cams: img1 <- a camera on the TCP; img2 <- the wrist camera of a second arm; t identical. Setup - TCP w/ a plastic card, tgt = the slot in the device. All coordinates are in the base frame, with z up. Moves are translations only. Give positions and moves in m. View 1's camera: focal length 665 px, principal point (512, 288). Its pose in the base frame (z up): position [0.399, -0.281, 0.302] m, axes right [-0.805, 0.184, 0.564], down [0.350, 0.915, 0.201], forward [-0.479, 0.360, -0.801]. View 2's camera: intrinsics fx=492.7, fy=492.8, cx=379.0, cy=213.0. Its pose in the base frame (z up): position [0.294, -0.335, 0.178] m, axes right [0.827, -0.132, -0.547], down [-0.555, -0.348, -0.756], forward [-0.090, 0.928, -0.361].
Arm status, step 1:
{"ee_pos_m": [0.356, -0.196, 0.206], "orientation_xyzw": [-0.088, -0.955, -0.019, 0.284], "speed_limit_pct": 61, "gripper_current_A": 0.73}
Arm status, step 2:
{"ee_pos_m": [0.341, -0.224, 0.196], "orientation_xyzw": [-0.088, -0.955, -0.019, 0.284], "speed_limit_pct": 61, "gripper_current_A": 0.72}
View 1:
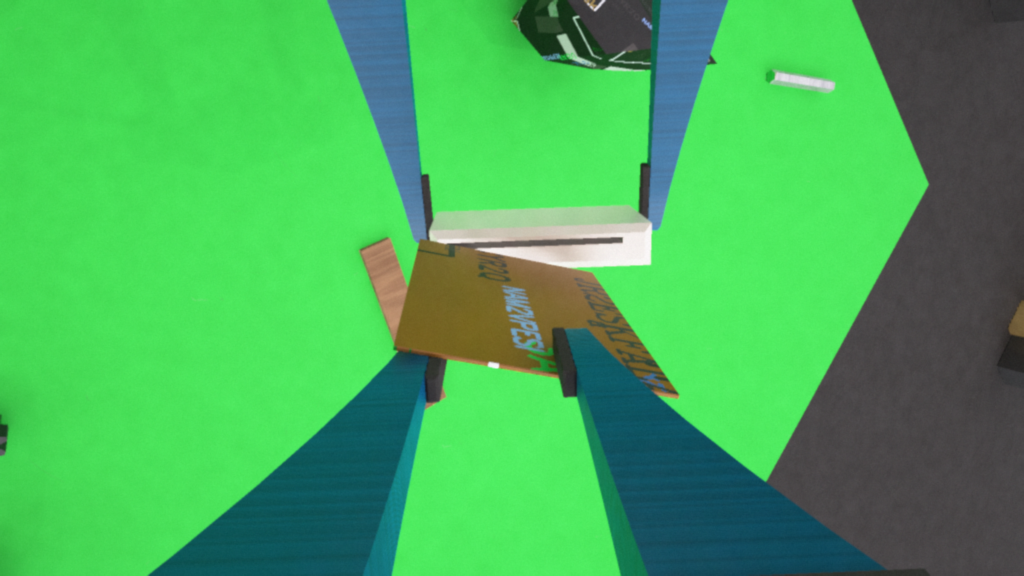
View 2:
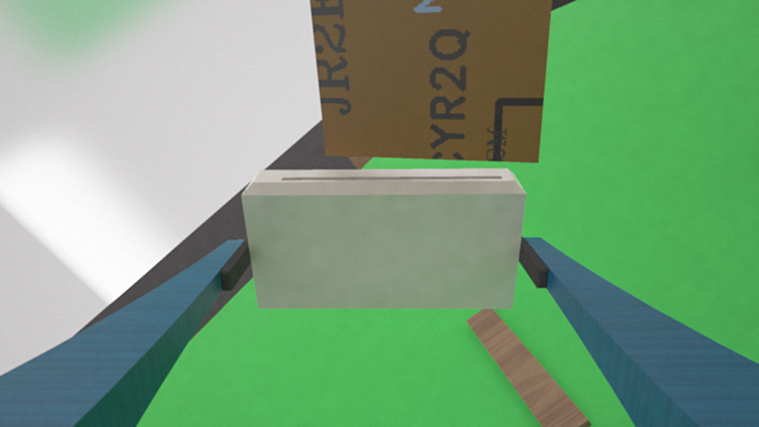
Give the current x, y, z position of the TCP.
[0.341, -0.224, 0.196]
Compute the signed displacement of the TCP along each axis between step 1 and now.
[-0.015, -0.028, -0.010]
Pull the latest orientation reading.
[-0.088, -0.955, -0.019, 0.284]
